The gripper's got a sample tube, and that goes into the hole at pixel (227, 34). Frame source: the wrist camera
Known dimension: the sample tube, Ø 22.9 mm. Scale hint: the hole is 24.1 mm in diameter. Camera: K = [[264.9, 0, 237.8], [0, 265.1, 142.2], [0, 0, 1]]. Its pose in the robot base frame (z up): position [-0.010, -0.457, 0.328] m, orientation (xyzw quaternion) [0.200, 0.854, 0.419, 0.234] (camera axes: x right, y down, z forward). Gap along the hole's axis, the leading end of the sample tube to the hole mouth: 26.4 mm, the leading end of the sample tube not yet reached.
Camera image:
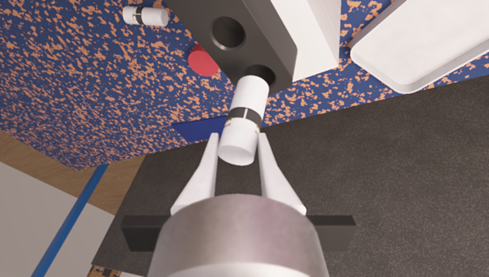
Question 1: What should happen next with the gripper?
Shift the sample tube 29.8 mm left and 13.0 mm toward the camera. Then slide it straight in.
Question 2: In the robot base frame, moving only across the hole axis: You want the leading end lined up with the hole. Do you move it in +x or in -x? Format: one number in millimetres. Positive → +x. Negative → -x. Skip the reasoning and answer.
9.7
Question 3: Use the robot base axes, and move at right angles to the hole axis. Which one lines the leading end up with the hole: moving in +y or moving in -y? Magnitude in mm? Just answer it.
31.0 mm -y
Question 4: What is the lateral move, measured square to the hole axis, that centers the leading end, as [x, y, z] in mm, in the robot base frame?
[9.7, -31.0, 0.0]
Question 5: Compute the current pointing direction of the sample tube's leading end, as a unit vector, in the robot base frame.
[0.00, -0.03, -1.00]
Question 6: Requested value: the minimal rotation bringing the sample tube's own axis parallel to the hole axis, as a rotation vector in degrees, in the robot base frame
[2, 0, 0]
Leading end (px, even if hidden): (253, 86)
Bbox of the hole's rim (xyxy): [211, 18, 243, 49]
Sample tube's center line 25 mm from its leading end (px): (246, 113)
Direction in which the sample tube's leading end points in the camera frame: [0.22, -0.82, 0.52]
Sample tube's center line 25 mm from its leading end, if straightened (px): (245, 113)
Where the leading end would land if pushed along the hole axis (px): (260, 63)
